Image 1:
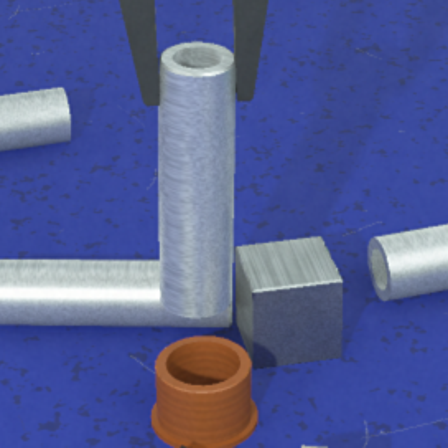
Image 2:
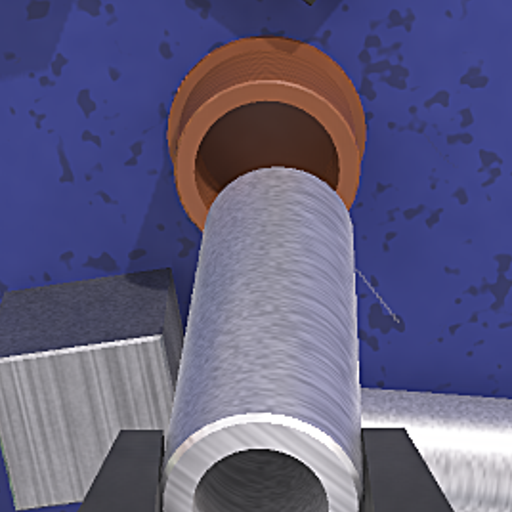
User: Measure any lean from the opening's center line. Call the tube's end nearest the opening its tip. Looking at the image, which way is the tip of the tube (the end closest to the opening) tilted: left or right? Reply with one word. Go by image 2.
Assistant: right

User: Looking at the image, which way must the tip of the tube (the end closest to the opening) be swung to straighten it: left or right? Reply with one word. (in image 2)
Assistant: left

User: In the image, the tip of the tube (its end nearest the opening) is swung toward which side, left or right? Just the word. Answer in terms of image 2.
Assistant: right

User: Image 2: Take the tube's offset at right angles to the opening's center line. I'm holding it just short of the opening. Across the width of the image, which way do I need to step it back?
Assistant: To the left.

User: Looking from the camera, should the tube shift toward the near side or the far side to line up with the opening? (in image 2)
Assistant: Near side

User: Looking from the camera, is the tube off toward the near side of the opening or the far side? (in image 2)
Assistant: Far side

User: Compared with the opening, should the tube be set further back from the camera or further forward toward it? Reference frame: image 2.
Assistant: Further forward
